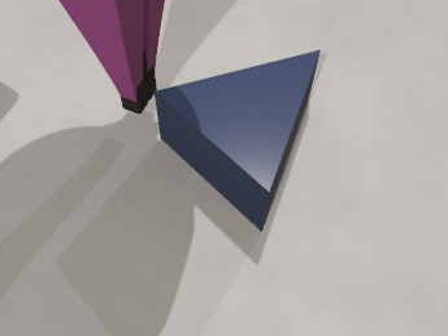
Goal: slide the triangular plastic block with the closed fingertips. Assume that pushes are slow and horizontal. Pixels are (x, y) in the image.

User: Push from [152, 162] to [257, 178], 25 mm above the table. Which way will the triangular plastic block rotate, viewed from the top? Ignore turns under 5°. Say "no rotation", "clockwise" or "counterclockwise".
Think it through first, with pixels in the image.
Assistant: In the image, it goes mostly right.
The center of mass is at [246, 130]. Projected to the push's height, it's at [248, 116].
The push's line passes below the center of mass.
Pushing right, below the center of mass, turns it counterclockwise.
Answer: counterclockwise
